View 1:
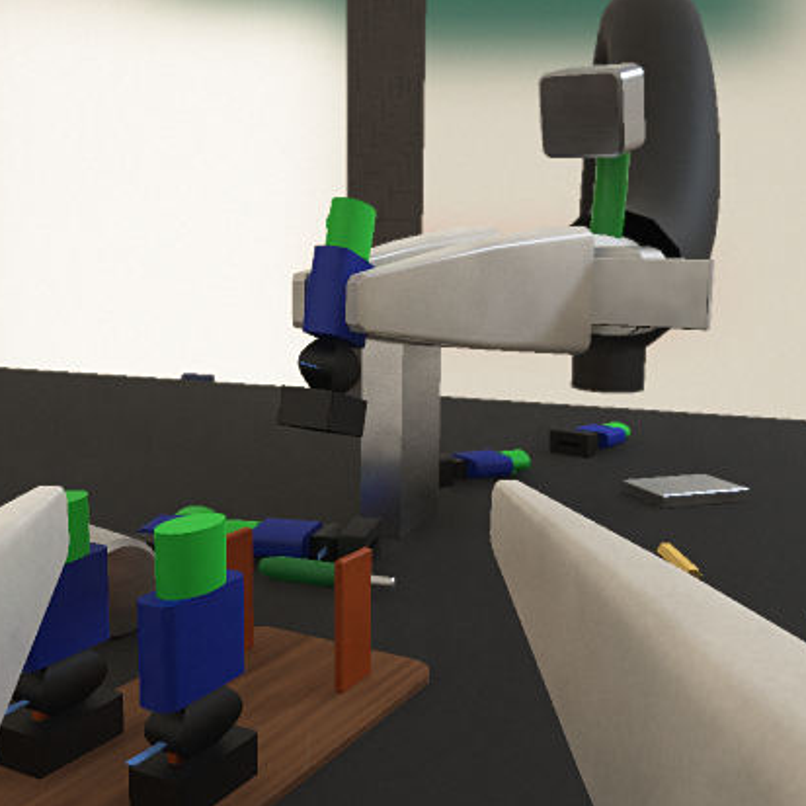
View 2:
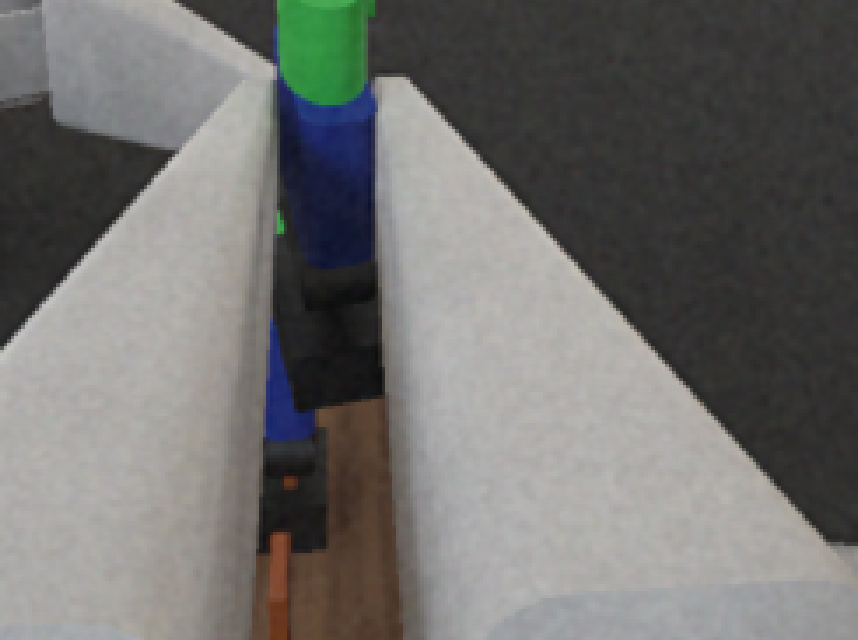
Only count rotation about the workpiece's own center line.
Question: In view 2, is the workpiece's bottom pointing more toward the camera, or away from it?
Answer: Away
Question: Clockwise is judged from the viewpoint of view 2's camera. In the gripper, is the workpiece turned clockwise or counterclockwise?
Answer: Counterclockwise
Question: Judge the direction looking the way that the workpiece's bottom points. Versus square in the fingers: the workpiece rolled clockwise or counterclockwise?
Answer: Counterclockwise
